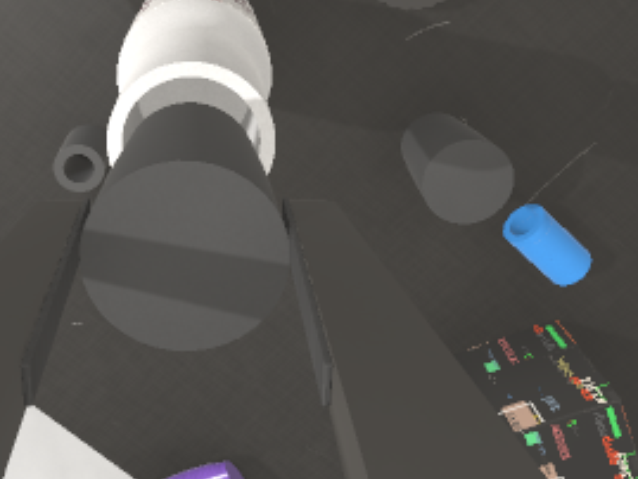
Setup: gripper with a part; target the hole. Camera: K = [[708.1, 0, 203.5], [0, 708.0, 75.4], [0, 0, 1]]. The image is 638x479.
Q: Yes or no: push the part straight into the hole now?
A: Yes. It's lined up and straight, so push it straight in.
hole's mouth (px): [191, 143]
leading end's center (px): [190, 165]
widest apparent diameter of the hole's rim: 139 px
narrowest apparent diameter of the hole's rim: 129 px
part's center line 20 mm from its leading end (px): [187, 210]
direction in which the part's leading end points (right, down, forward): [0.00, -0.26, 0.97]
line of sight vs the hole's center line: 21°
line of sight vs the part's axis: 22°
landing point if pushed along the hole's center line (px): [191, 143]
